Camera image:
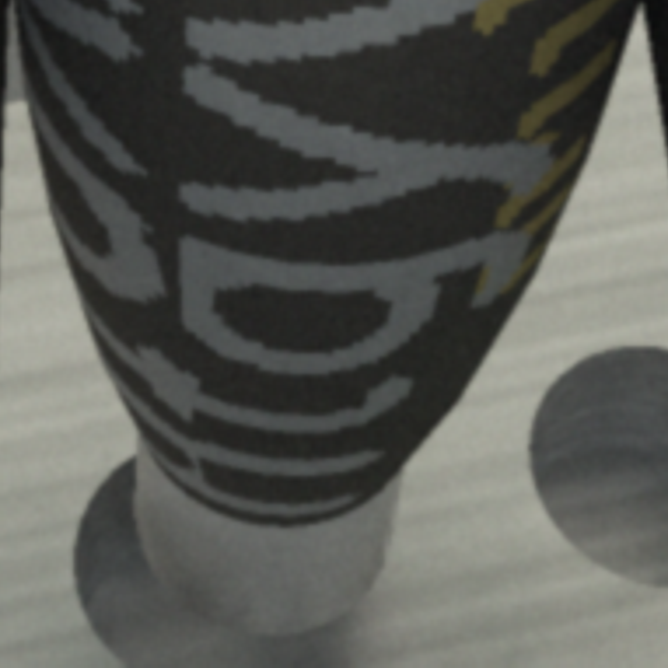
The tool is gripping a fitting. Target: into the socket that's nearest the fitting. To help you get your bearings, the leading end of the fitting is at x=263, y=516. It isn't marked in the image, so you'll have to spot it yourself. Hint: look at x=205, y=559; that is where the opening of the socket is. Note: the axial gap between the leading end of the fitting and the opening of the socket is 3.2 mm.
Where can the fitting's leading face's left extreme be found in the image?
x=141, y=504

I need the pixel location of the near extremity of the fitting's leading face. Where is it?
x=256, y=634

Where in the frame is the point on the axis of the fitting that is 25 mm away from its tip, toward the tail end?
x=302, y=131

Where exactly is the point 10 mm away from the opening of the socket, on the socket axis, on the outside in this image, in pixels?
x=211, y=441

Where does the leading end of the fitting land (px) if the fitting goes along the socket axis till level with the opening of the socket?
x=260, y=552

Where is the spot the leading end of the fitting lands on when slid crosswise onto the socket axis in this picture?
x=206, y=523

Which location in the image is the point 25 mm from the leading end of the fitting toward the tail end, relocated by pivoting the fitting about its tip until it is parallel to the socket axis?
x=293, y=163

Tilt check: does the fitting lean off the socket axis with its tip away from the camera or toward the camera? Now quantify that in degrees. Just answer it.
toward, 3°

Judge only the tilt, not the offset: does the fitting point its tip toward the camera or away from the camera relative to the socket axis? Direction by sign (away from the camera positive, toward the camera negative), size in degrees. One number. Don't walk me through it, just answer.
-3

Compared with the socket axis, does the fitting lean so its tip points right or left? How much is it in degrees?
left, 1°

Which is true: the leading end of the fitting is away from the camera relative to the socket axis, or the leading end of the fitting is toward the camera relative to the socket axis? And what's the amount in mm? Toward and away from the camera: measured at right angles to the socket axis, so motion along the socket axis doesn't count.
away, 0.5 mm

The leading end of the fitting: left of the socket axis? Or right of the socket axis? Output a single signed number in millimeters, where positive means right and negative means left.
2.2

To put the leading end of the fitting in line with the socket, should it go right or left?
left

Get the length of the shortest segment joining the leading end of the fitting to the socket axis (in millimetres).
2.2 mm
